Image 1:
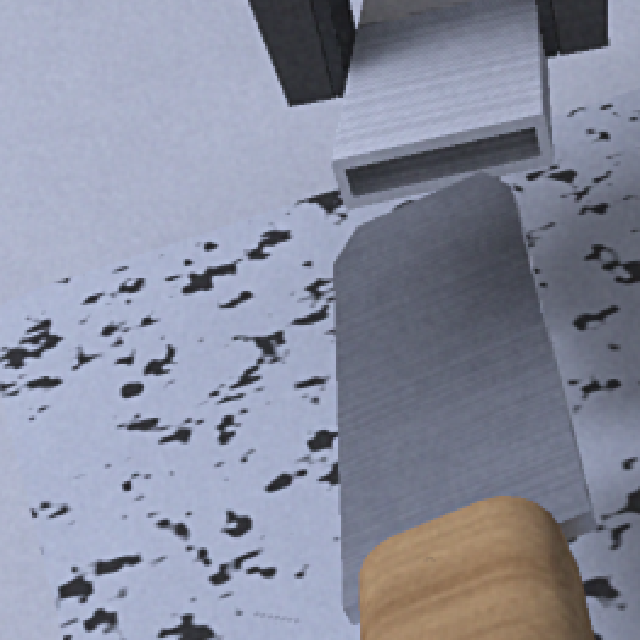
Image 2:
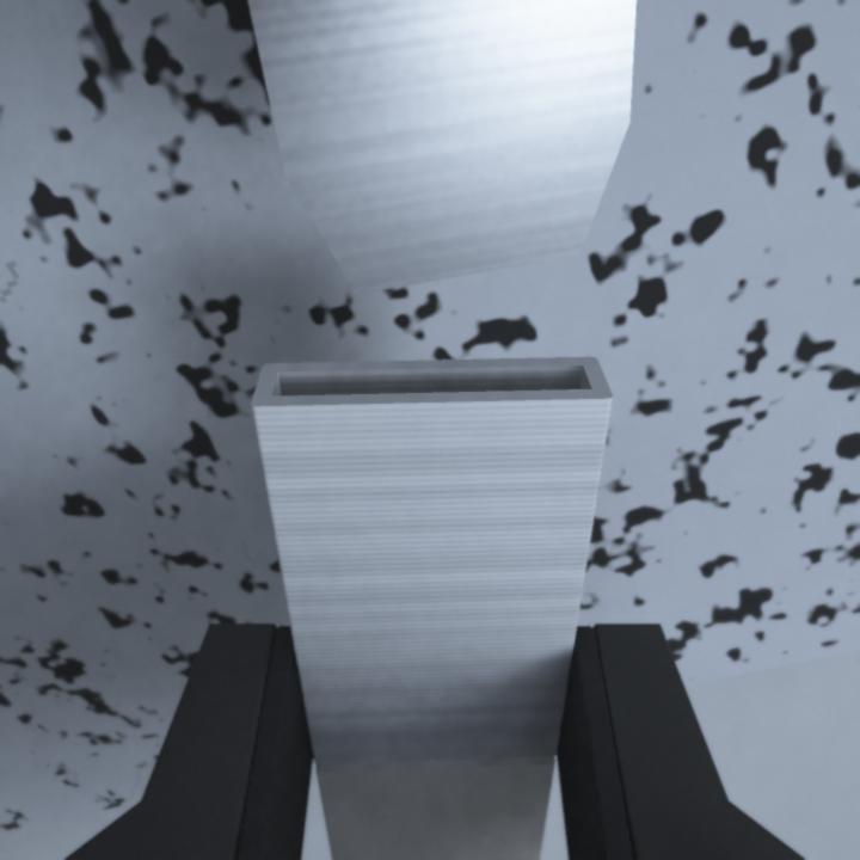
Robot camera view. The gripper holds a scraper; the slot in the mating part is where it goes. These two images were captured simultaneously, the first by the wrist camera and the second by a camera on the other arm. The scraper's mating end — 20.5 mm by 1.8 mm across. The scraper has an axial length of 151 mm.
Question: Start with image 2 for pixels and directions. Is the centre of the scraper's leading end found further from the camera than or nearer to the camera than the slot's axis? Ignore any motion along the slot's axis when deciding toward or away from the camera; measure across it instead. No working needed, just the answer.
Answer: Further
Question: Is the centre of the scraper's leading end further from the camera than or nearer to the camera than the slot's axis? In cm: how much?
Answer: Further, 0.08 cm
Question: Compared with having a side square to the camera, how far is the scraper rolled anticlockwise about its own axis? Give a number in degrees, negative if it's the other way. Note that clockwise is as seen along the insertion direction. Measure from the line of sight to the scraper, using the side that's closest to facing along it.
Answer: 11
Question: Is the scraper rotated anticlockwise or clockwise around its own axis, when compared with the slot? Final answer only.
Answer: Anticlockwise
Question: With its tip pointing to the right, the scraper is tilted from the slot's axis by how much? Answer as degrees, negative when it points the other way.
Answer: 5
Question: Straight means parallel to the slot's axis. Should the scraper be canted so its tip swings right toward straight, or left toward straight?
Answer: Left
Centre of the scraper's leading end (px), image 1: [420, 202]
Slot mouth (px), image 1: [442, 162]
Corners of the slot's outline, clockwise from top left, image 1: [344, 169], [535, 126], [541, 156], [352, 197]
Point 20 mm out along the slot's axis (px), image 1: [437, 241]
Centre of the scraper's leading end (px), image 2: [468, 272]
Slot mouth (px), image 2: [431, 380]
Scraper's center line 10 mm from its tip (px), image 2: [455, 108]
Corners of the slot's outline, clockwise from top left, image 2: [278, 371], [582, 365], [592, 389], [271, 396]
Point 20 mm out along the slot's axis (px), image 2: [428, 67]
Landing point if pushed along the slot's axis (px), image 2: [466, 374]
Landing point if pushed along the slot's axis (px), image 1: [423, 173]
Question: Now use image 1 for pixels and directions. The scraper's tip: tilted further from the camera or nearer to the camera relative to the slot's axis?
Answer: Further
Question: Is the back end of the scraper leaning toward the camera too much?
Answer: Yes
